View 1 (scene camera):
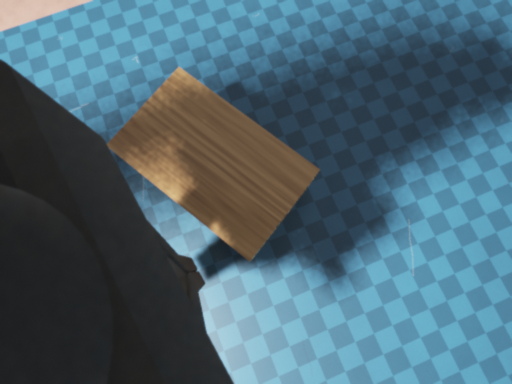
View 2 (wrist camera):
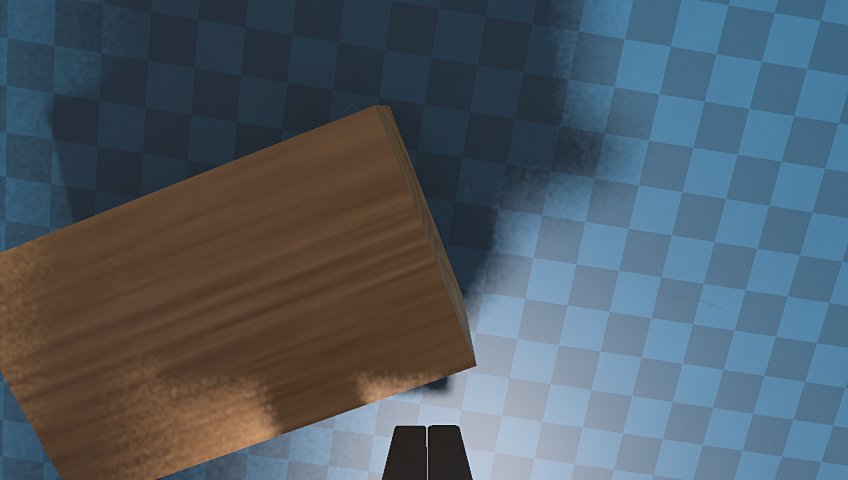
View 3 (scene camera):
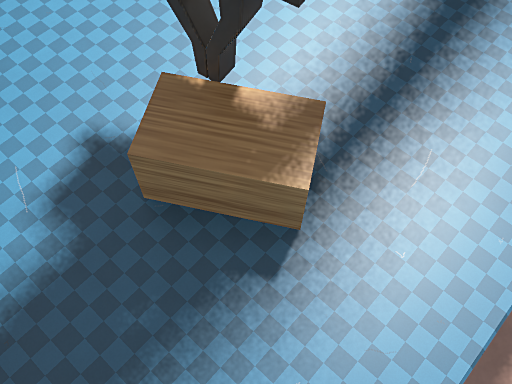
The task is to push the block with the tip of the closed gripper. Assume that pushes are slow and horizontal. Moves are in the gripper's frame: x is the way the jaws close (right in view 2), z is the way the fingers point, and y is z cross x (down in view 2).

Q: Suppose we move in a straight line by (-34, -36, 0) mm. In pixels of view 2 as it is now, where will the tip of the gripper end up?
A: (288, 327)

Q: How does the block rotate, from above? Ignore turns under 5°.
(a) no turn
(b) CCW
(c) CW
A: a
